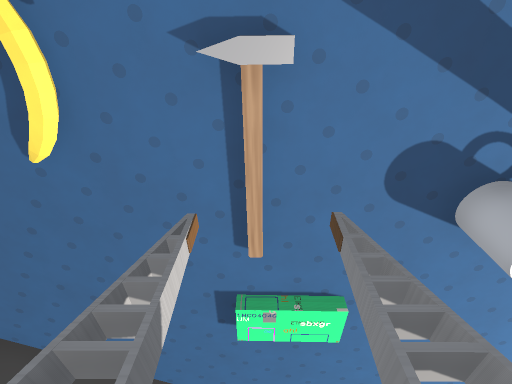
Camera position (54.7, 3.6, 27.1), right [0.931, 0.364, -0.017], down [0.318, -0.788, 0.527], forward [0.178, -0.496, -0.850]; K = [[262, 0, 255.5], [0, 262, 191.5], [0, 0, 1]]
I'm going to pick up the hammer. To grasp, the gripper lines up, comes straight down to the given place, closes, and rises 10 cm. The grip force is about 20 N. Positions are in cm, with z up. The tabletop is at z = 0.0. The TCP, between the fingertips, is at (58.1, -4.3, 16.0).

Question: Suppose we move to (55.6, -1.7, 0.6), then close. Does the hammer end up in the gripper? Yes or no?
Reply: Yes
